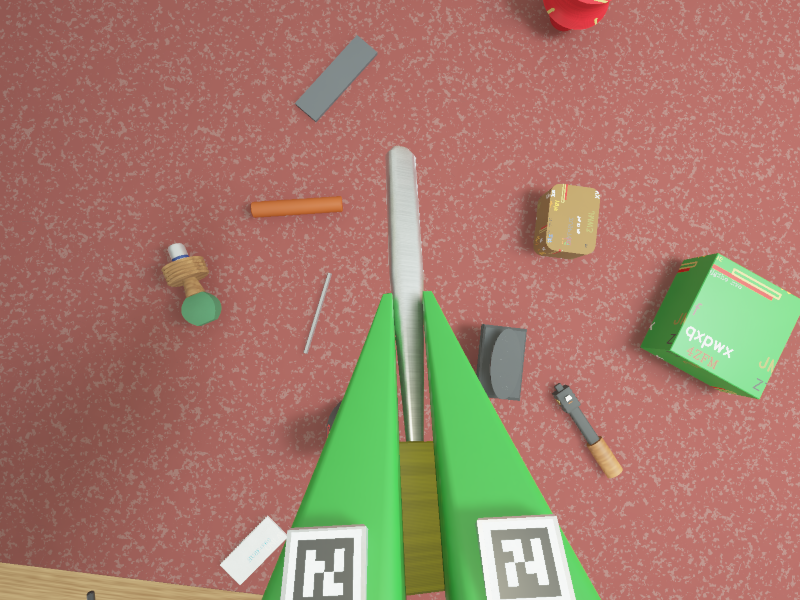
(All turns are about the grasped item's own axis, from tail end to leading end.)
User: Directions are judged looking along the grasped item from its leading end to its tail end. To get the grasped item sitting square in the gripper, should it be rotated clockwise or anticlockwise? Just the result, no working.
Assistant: Clockwise

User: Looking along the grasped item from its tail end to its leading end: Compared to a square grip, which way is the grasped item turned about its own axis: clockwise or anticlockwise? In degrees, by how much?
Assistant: 20° clockwise

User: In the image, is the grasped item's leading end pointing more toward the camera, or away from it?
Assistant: Away

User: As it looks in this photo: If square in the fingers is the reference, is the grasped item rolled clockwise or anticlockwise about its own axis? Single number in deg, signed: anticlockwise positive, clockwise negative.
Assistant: -20
